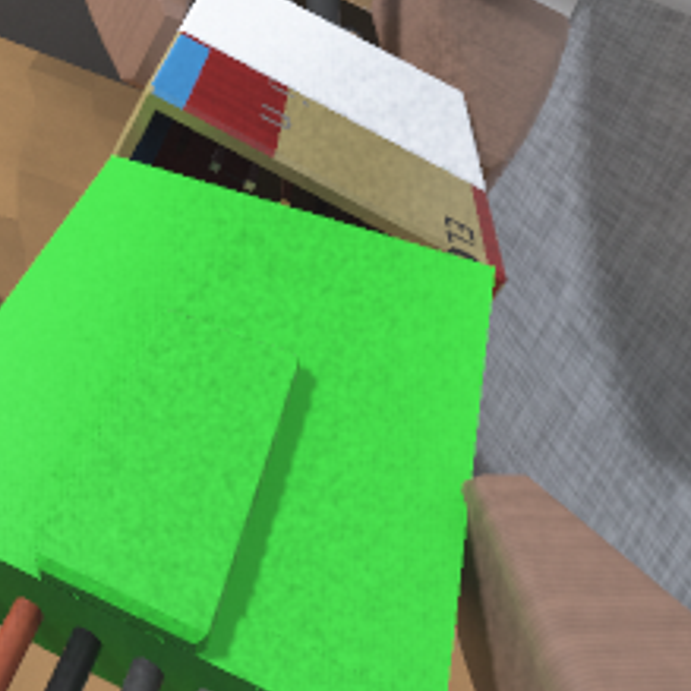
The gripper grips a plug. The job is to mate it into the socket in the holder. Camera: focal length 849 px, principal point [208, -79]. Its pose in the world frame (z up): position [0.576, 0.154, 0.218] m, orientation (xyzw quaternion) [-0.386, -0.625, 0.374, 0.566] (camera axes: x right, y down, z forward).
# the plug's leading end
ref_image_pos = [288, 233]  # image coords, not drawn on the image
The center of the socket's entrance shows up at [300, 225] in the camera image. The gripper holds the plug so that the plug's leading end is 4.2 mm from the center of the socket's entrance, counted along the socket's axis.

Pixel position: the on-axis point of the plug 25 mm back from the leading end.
[128, 625]
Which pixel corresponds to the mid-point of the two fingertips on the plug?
[189, 555]
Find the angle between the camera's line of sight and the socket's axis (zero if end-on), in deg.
34°
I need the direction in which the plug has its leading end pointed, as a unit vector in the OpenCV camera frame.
[0.37, -0.40, 0.84]
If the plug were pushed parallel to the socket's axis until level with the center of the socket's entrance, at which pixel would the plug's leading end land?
[293, 200]
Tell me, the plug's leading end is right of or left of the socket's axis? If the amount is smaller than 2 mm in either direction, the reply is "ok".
ok
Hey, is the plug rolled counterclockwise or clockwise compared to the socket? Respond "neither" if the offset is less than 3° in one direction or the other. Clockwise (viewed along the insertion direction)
counterclockwise
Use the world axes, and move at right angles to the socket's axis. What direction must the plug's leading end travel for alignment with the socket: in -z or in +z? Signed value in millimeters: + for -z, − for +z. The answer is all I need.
+1.6
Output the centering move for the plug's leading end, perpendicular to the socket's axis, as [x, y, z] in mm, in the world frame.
[-0.3, 1.3, -1.6]
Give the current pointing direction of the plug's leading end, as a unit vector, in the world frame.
[-0.88, 0.14, 0.45]
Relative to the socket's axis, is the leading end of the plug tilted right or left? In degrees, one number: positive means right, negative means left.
+10
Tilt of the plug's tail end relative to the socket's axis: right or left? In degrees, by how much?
left, 10°
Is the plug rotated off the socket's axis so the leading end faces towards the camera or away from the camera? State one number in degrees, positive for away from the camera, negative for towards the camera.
-11
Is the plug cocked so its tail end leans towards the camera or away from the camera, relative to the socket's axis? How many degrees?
away, 11°
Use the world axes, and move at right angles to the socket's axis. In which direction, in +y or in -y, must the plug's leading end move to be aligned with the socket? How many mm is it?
+y, 1.3 mm
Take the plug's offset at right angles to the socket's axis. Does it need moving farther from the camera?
Yes.
